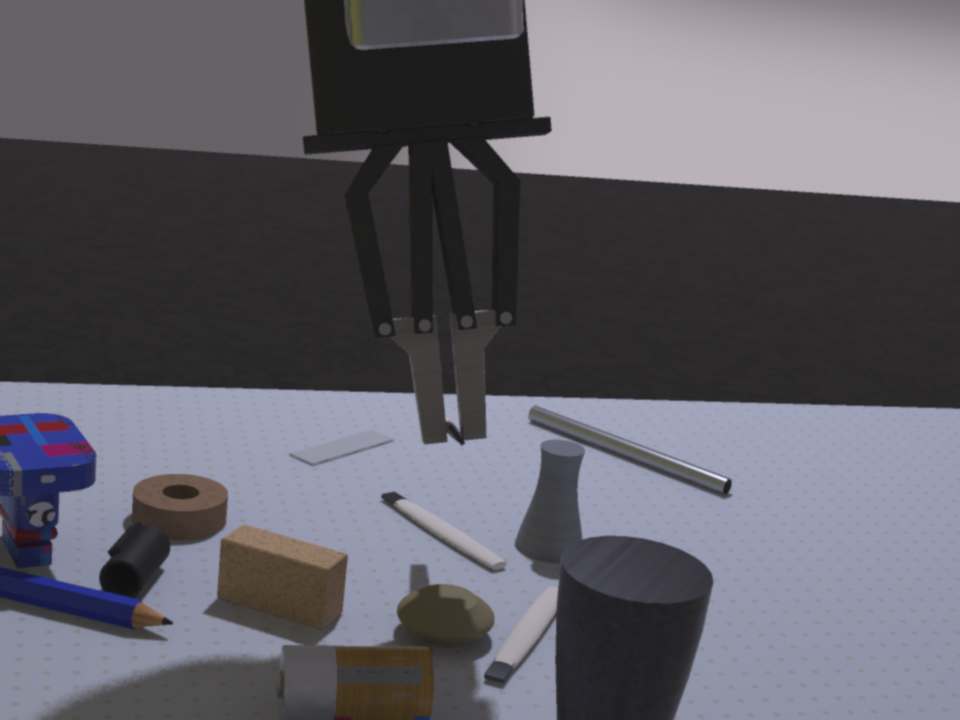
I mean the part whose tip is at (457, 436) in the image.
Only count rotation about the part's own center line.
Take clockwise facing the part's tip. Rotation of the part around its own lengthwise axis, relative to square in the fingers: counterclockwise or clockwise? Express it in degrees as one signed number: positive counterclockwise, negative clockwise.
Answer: 31

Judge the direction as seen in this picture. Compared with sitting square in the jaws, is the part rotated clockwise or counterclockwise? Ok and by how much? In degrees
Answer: counterclockwise, 31°
